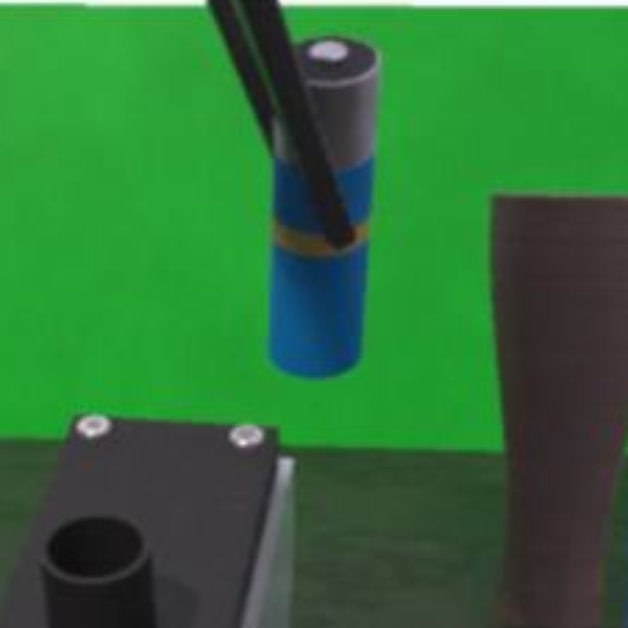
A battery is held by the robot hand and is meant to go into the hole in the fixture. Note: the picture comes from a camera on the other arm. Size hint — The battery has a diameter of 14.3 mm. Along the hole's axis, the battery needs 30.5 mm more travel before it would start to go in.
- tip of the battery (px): (314, 353)
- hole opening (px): (94, 546)
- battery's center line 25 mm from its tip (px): (321, 215)
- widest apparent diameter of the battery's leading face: 93 px
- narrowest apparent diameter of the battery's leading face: 54 px
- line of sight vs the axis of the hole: 50.3°
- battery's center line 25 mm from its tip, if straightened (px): (315, 212)
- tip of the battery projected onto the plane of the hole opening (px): (314, 505)

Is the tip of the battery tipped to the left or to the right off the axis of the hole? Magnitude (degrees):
left, 1.6°

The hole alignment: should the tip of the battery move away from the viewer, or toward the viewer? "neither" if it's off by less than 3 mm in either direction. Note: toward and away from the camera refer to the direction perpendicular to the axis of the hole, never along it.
toward

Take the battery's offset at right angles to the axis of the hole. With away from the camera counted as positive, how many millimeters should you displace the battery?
-8.2 mm

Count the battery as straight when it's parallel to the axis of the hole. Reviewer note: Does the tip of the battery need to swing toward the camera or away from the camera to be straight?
The tip needs to swing 2.2° toward the camera.

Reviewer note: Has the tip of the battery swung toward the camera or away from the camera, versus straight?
The tip has swung 2.2° away from the camera.
